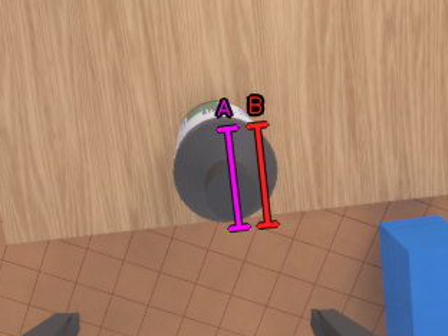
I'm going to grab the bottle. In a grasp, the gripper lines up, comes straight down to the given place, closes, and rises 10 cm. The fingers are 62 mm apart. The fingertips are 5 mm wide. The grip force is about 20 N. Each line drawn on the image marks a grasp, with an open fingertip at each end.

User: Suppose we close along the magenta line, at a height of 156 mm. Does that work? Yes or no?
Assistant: Yes
